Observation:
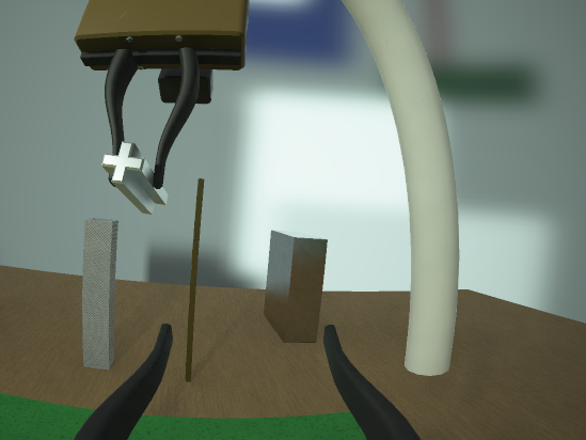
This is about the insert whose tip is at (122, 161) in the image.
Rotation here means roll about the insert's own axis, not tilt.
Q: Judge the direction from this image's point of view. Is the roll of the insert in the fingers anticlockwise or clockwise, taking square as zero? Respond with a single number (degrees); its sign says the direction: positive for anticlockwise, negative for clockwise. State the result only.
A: -5.7

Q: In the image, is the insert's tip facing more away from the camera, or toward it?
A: Toward

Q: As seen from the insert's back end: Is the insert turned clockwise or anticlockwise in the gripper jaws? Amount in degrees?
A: 5.7° anticlockwise

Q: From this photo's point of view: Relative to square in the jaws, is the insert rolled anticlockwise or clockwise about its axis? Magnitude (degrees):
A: 5.7° clockwise
